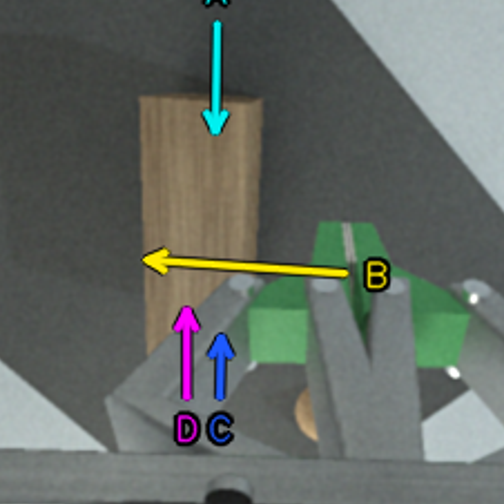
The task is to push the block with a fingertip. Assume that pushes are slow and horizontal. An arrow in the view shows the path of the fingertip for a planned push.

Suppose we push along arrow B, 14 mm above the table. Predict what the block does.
It slides, and turns clockwise by about 60° (seen from above).
